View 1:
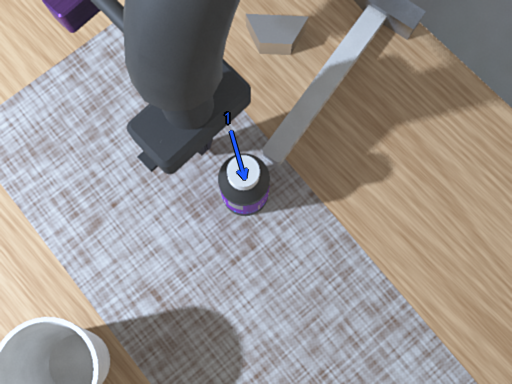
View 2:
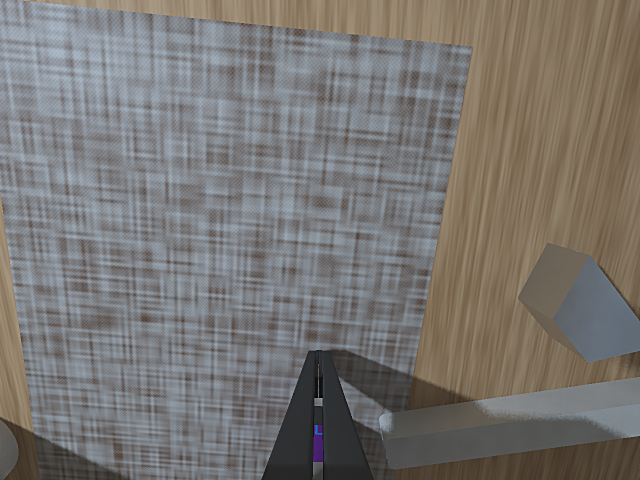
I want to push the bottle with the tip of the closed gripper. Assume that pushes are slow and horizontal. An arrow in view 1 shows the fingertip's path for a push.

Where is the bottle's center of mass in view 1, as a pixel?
(244, 184)
